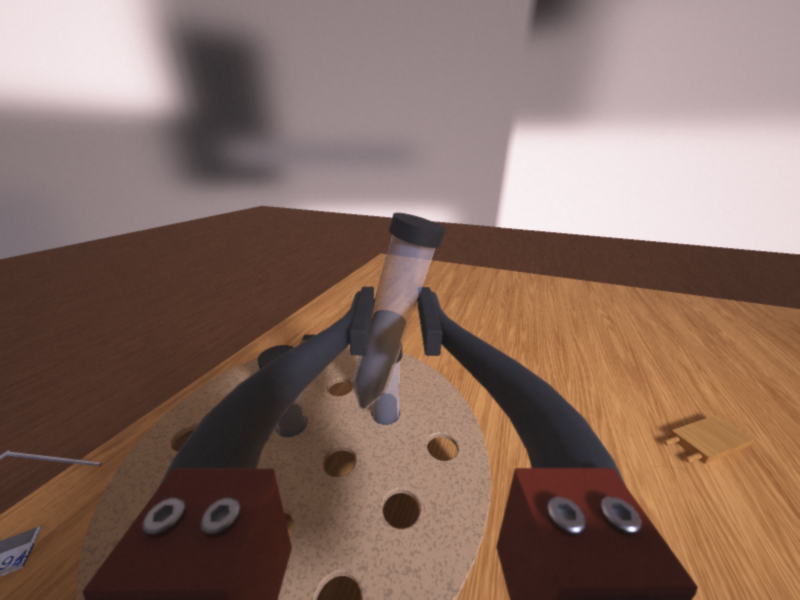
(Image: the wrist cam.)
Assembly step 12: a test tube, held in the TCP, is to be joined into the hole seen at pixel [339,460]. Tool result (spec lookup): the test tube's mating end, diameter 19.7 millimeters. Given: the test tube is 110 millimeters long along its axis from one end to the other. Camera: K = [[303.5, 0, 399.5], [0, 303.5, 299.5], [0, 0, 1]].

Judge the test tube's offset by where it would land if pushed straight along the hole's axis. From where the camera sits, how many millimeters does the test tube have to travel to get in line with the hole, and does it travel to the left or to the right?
17 mm, to the left
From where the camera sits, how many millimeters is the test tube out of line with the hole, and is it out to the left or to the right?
17 mm, to the right
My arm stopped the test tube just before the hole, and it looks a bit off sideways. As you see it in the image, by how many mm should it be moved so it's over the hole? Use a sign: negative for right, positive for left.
+17 mm
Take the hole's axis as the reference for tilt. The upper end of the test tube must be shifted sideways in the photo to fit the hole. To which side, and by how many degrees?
Left, 15°
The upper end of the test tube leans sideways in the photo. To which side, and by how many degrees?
Right, 15°
